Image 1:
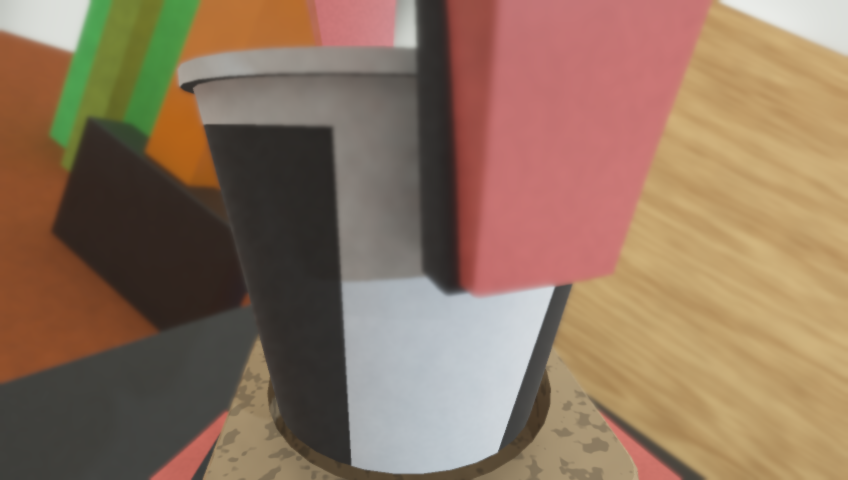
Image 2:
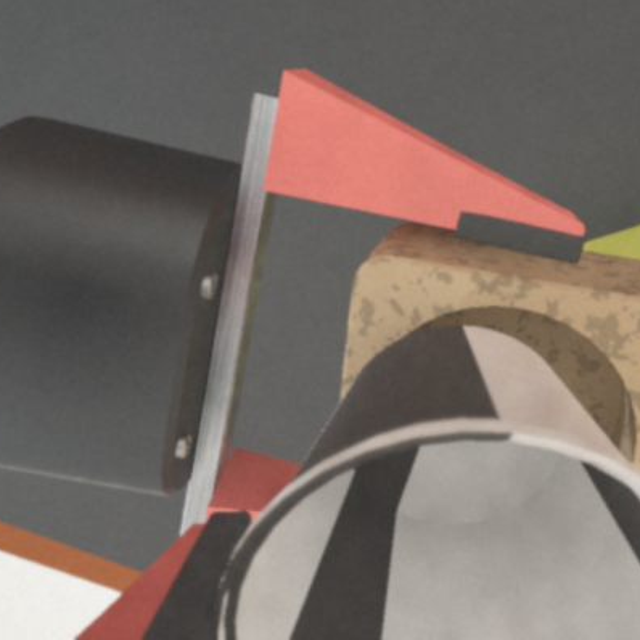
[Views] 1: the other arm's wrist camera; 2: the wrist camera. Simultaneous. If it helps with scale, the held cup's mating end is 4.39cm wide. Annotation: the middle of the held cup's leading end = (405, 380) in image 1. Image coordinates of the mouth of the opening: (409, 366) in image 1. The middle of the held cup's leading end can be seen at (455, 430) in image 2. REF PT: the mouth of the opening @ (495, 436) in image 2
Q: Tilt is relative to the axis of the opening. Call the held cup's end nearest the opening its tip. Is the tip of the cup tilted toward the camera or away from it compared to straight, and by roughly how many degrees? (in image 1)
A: Toward the camera, 8°
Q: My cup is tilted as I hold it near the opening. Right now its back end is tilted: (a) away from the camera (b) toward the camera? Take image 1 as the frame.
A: a
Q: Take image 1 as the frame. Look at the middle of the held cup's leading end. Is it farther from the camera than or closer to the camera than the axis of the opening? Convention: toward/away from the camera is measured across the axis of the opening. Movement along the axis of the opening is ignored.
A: closer
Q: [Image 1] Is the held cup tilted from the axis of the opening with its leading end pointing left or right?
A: left
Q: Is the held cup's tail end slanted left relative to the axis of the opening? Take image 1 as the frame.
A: no
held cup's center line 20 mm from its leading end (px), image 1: (408, 274)
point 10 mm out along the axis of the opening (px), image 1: (409, 323)
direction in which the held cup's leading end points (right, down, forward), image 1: [-0.03, 0.97, 0.25]
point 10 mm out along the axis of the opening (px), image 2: (493, 464)
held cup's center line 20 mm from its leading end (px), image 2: (460, 498)
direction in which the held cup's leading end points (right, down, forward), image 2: [-0.04, -0.33, 0.94]
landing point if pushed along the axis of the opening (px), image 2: (457, 422)
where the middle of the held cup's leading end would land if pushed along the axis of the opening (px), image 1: (405, 394)
